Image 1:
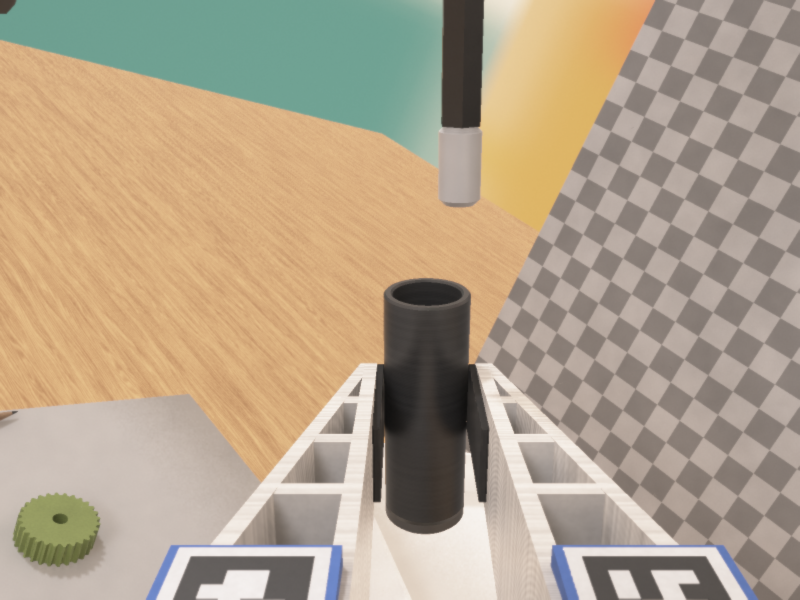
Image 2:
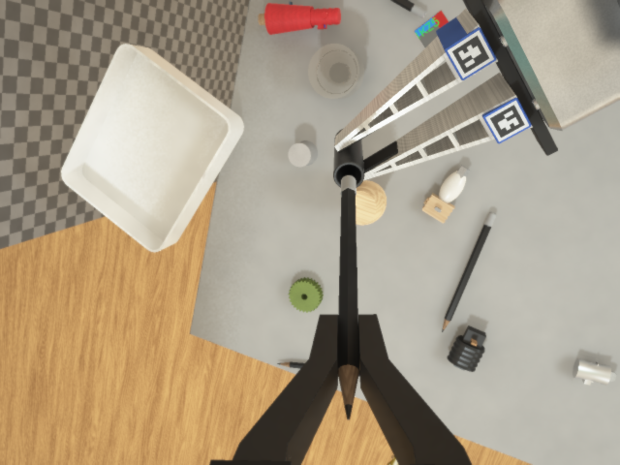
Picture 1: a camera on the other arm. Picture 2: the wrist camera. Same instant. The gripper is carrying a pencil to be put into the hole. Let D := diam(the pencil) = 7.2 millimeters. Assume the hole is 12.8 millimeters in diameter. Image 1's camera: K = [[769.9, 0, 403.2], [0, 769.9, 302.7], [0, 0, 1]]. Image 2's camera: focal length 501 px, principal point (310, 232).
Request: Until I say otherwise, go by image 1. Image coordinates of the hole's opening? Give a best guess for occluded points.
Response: (427, 292)

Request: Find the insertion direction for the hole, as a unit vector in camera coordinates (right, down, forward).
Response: [0.00, 0.93, 0.37]

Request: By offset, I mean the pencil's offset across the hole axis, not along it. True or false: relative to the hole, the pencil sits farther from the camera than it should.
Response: False

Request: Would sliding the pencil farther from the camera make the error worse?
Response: No

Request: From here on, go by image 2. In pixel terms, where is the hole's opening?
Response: (348, 176)

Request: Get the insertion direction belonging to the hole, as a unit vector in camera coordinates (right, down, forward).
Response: [0.05, -0.54, 0.84]

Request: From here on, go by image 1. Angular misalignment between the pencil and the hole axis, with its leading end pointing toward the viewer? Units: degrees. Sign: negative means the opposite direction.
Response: 0.9

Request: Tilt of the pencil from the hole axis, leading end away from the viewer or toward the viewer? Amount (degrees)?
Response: Toward, 0.9°

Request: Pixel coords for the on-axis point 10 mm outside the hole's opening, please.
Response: (427, 239)

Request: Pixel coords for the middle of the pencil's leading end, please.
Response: (459, 203)

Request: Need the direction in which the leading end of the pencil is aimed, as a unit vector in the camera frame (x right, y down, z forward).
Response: [0.01, 0.94, 0.35]

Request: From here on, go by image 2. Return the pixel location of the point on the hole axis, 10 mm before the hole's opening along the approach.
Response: (349, 185)

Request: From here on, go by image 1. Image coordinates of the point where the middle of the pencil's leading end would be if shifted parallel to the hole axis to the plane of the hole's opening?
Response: (456, 298)

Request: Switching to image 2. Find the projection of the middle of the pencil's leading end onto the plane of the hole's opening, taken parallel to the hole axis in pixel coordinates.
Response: (348, 165)

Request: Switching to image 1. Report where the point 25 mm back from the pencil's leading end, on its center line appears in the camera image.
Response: (462, 50)

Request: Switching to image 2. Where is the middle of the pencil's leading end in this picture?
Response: (348, 181)

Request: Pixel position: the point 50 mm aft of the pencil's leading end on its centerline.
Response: (348, 240)
